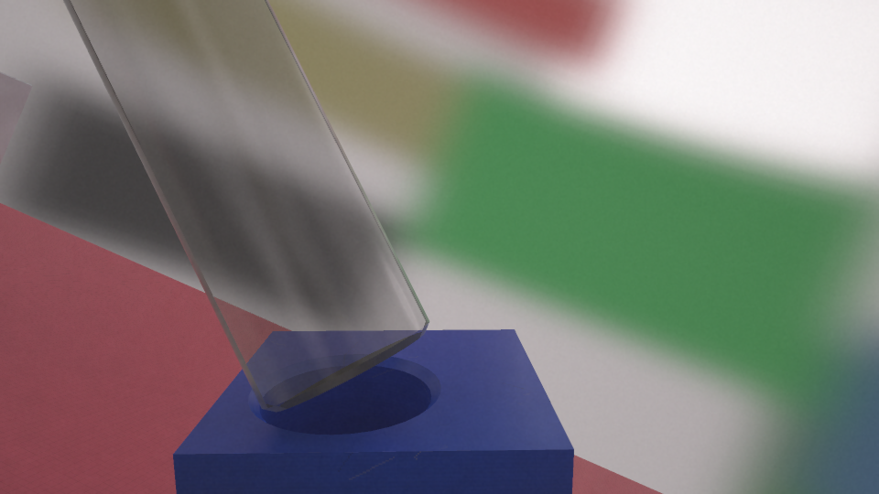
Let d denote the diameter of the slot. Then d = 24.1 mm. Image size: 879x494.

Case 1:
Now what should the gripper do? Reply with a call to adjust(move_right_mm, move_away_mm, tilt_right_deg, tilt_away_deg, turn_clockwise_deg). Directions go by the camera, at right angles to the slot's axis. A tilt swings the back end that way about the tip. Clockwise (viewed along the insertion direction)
adjust(-0.7, 9.3, 24, -17, 0)
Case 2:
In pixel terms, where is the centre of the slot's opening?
(346, 387)
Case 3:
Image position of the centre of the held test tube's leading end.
(351, 369)
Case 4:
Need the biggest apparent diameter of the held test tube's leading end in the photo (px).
170 px
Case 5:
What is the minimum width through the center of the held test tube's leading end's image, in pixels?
13 px
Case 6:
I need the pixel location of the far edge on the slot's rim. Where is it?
(346, 357)
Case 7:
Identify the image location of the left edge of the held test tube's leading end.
(275, 409)
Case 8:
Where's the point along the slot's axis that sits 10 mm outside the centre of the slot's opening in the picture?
(344, 320)
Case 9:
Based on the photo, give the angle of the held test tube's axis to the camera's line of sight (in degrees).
85°
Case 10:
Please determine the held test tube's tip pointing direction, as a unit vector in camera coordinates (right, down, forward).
[0.45, 0.89, -0.04]
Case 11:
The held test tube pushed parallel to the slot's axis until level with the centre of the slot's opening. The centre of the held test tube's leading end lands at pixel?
(353, 417)
